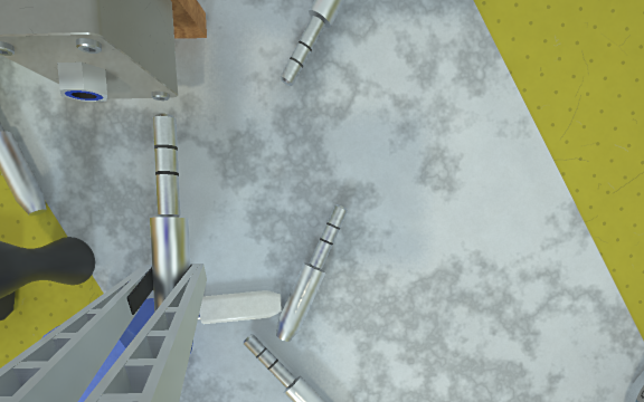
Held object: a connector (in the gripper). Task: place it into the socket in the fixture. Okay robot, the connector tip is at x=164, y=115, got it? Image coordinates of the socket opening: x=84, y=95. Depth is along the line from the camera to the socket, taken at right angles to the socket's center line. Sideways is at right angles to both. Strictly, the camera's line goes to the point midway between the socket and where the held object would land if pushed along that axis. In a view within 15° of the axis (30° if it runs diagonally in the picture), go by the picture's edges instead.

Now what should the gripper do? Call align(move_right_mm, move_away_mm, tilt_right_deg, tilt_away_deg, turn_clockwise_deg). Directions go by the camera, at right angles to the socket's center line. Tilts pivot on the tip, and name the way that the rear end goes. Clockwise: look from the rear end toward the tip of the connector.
align(-21.6, 22.9, 1, 0, 0)
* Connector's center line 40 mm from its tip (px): x=170, y=251
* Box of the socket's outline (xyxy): [71, 92, 97, 98]
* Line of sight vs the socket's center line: 75°
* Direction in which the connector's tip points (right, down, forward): [-0.01, -1.00, -0.10]
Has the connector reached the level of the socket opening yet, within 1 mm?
No
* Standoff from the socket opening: 10 mm
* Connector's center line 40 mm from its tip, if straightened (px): x=174, y=251
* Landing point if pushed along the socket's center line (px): x=162, y=81
